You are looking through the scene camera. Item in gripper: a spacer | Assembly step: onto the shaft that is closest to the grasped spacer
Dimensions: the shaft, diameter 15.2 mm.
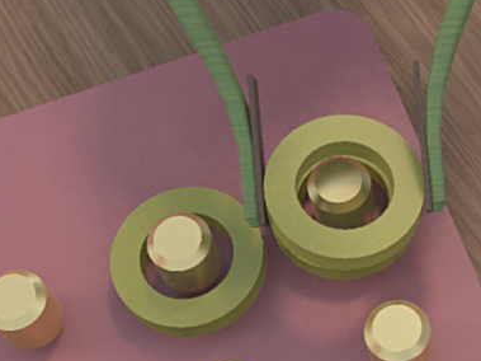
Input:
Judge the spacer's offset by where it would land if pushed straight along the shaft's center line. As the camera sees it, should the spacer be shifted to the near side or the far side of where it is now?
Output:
the far side
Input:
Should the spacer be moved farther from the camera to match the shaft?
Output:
Yes
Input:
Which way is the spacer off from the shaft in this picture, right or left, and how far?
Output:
Right, 1 mm
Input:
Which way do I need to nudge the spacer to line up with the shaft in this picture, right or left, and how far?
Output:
Left, 1 mm
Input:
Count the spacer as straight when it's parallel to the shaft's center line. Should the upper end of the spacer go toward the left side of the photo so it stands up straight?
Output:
Yes
